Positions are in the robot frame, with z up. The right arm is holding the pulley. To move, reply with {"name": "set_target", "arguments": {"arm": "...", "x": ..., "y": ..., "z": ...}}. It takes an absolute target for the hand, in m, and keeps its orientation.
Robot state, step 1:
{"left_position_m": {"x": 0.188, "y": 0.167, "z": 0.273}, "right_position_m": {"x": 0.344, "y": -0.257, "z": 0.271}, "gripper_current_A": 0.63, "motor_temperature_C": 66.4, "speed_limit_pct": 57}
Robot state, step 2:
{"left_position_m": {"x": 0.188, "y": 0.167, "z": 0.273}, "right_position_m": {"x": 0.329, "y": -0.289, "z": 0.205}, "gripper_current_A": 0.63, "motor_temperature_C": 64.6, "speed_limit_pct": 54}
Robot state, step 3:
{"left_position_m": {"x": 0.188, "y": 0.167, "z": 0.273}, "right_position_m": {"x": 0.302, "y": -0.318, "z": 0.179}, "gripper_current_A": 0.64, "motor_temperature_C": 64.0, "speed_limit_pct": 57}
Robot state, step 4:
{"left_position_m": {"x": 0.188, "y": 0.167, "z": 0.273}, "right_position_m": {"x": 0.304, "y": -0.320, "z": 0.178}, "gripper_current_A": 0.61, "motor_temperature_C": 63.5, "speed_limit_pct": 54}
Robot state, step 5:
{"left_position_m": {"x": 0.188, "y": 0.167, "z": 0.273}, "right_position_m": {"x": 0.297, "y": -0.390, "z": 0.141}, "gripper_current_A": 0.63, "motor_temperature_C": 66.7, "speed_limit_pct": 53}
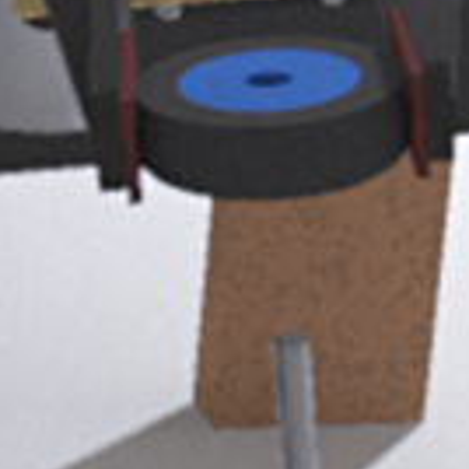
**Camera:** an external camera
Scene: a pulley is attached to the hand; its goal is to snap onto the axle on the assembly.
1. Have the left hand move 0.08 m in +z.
{"name": "set_target", "arguments": {"arm": "left", "x": 0.188, "y": 0.167, "z": 0.353}}
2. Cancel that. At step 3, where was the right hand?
{"x": 0.302, "y": -0.318, "z": 0.179}
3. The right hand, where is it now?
{"x": 0.297, "y": -0.390, "z": 0.141}
